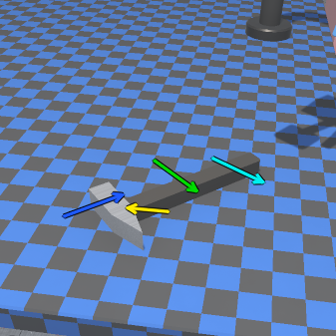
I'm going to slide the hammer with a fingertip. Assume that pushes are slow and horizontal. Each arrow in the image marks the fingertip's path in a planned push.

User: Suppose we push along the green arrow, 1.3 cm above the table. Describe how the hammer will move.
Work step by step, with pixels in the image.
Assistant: The push goes from (154, 160) to (196, 190).
In the image, it goes mostly right.
The center of mass is at (125, 208).
The push's line passes above the center of mass.
Pushing right, above the center of mass, turns it clockwise.
Answer: It slides, and turns clockwise by about 20° (seen from above).
